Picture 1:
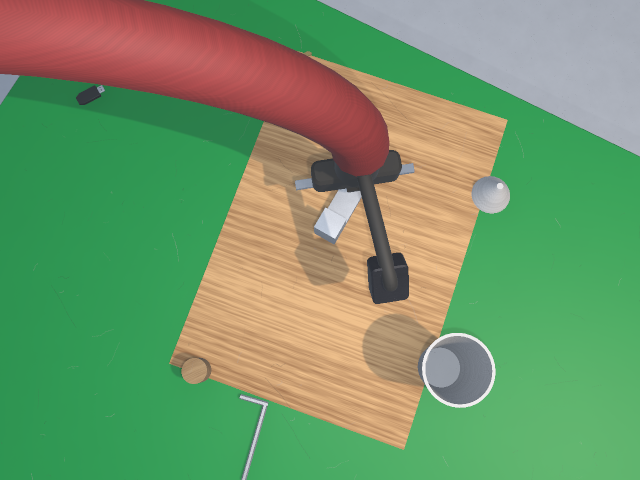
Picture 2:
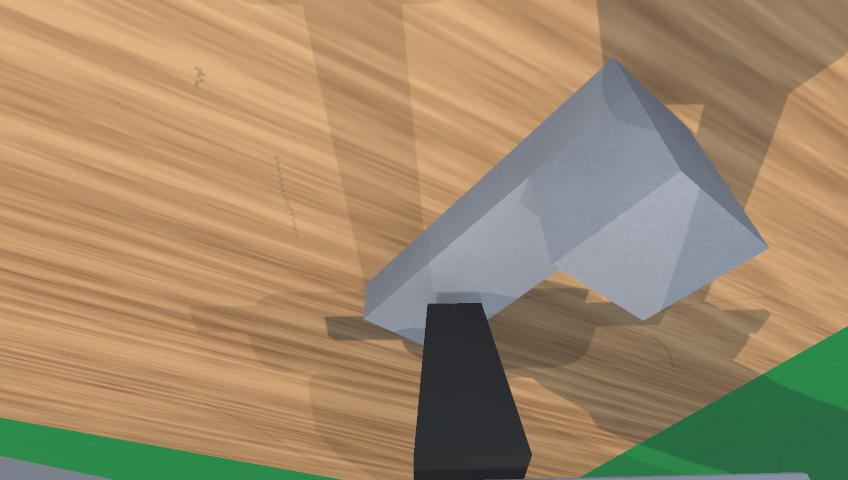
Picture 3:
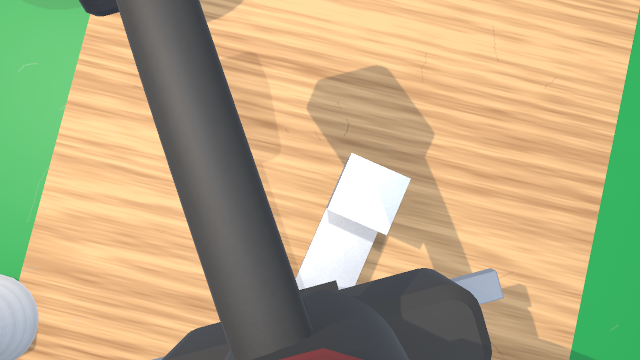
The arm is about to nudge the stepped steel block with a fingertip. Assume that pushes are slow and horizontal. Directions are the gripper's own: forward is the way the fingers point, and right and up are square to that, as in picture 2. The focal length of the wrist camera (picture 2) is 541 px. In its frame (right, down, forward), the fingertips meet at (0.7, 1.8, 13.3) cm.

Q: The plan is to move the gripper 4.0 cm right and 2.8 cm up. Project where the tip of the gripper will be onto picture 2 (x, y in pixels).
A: (648, 226)

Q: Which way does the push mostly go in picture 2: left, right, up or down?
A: right

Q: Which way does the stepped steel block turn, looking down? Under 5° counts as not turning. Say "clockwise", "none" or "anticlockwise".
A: anticlockwise

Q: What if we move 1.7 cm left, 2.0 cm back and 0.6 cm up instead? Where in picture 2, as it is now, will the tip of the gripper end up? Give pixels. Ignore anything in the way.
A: (379, 373)

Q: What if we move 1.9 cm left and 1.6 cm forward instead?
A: (378, 266)

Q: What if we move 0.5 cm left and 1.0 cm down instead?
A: (432, 335)
